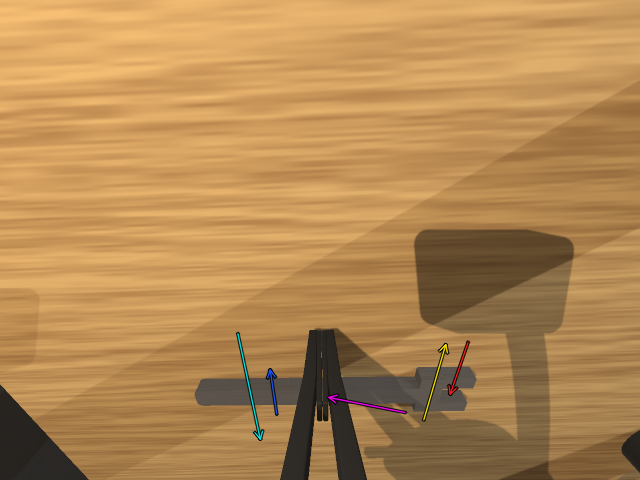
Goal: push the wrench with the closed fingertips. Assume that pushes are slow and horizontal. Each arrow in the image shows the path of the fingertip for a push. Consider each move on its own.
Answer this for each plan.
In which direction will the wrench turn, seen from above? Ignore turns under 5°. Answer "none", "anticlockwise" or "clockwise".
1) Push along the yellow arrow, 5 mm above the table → anticlockwise
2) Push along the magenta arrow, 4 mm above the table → none
